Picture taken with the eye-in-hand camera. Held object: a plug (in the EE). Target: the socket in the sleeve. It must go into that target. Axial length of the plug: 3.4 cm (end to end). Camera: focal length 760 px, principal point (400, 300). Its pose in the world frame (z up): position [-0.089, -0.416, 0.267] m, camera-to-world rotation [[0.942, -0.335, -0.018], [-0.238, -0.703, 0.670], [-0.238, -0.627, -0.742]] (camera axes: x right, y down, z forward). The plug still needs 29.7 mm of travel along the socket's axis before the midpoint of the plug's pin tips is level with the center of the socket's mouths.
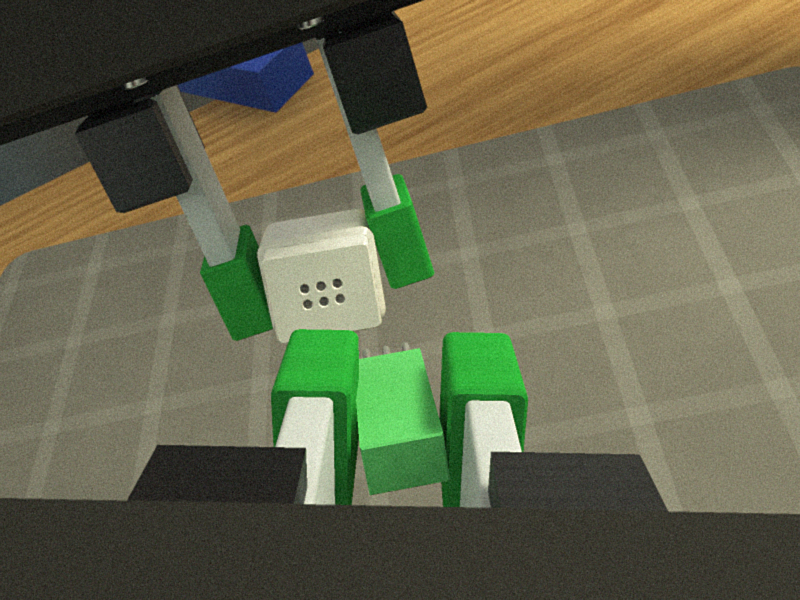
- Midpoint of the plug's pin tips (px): (387, 357)
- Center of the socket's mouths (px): (322, 294)
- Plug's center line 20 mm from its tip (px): (396, 413)
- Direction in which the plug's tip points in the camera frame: [-0.09, -0.36, 0.93]
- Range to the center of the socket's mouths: 16.3 cm
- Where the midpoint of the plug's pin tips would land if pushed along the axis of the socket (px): (376, 305)
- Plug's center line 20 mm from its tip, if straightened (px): (396, 406)

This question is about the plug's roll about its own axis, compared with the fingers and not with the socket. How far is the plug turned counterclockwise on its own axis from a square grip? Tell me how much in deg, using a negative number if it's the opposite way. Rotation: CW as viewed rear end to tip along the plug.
10

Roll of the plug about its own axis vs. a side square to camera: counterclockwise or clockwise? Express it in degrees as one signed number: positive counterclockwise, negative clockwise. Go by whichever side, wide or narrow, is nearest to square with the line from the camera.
0

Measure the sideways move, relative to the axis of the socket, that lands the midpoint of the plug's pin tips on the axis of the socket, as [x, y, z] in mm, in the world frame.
[-10.0, 3.2, 5.8]

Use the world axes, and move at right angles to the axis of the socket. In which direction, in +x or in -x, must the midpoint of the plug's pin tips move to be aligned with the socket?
-x

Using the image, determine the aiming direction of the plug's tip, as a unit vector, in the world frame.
[0.02, 0.90, -0.44]

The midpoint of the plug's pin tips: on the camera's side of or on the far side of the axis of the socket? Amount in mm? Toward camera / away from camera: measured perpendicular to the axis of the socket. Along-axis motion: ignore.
4 mm to the far side

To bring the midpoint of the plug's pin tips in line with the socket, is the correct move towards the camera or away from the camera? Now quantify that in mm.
4 mm towards

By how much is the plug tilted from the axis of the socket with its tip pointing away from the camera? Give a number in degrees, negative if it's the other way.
-3

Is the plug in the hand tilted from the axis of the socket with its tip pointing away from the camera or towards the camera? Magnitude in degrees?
3° towards

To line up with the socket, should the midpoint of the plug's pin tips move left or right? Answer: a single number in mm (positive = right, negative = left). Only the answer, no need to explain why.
-11

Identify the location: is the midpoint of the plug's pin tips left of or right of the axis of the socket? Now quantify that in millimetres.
11 mm right
